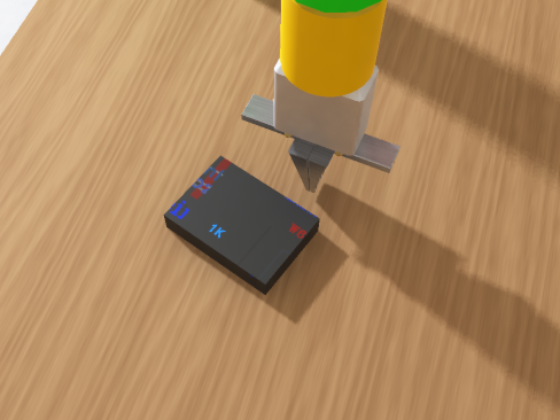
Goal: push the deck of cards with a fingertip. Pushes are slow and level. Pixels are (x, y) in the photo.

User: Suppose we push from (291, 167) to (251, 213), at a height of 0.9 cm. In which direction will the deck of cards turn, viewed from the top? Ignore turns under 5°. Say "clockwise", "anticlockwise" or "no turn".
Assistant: no turn
